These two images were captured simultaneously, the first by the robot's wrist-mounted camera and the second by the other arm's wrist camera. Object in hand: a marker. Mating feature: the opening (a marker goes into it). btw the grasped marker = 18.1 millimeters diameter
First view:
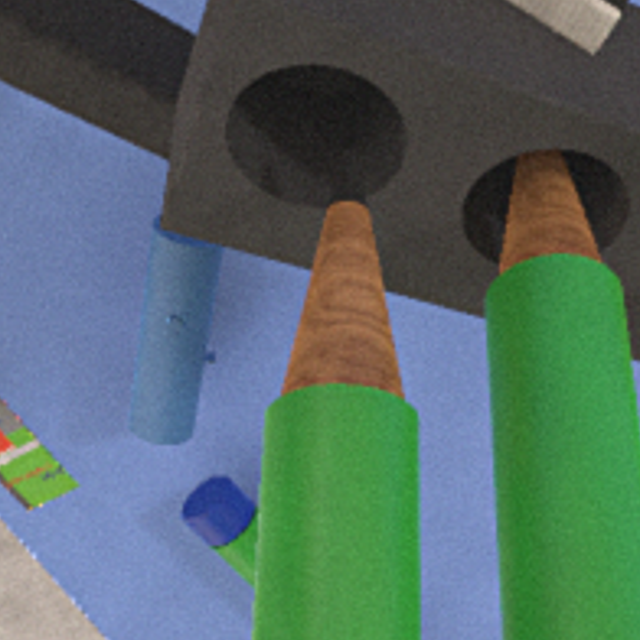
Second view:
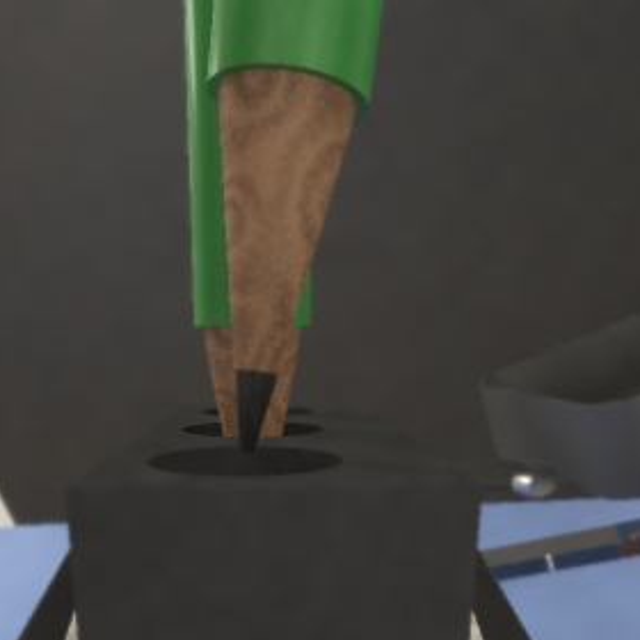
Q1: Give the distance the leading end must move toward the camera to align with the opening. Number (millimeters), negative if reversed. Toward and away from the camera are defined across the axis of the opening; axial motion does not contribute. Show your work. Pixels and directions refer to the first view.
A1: The first view: leading end at (349, 153), opening at (316, 140)
The second view: leading end at (247, 451), opening at (245, 459)
Let g be the gap along the axis, d the offset away from the first view's camera, and s the offset to the right in the first view
s ≈ 4.2 mm
In the first view it looks 1.2 mm out along the axis: 0.66 g + 0.75 d - 0.02 s = 1.2
In the second view it looks 0.9 mm out along the axis: 0.99 g + 0.04 d + 0.14 s = 0.9
Solving: g = 0.3 mm, d = 1.5 mm
Final answer: 1.5

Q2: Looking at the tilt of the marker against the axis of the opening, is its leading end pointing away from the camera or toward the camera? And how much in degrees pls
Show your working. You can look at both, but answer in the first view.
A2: If it were straight, the marker would be seen about 42° from end-on
It's seen about 50° from end-on
Its back end leans 50 - 42 = 8° away from the camera, so its leading end points toward the camera
Final answer: toward, 8°
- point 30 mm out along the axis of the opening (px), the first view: (307, 321)
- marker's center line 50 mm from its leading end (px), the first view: (340, 506)
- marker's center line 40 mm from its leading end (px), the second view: (288, 93)
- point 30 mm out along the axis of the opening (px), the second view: (241, 179)
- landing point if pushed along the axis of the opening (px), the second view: (247, 454)
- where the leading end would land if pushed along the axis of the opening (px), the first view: (349, 151)
